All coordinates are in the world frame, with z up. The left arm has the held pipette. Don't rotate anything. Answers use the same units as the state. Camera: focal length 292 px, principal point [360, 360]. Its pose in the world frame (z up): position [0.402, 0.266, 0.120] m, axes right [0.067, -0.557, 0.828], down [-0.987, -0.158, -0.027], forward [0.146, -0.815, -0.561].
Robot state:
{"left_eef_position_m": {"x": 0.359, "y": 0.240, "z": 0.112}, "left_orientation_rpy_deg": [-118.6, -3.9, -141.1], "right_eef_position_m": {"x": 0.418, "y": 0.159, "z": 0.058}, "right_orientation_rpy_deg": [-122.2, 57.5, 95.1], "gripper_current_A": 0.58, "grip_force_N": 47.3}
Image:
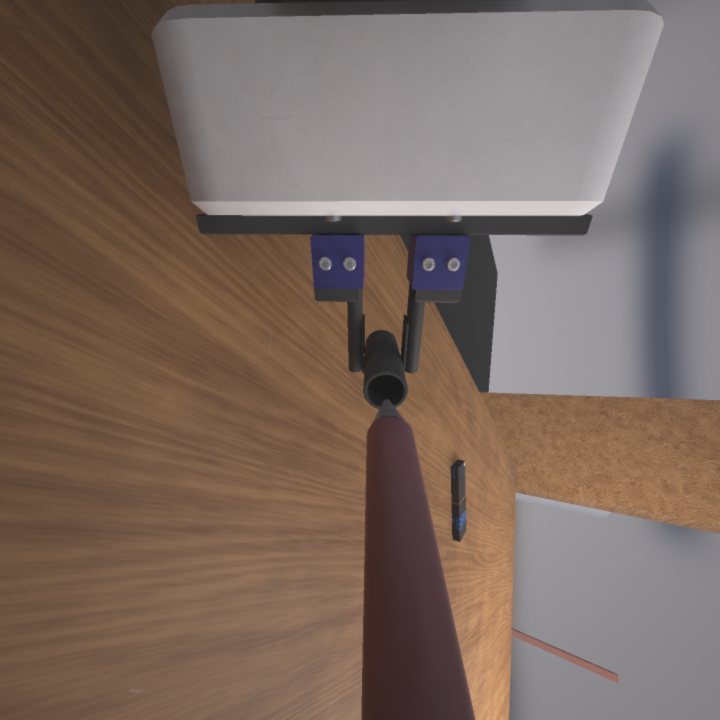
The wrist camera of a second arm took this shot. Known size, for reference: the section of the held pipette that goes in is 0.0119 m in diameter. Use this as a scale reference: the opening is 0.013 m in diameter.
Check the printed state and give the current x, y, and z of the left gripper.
{"x": 0.359, "y": 0.240, "z": 0.112}
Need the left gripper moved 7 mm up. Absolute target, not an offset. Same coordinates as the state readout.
{"x": 0.359, "y": 0.240, "z": 0.119}
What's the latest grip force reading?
47.3 N
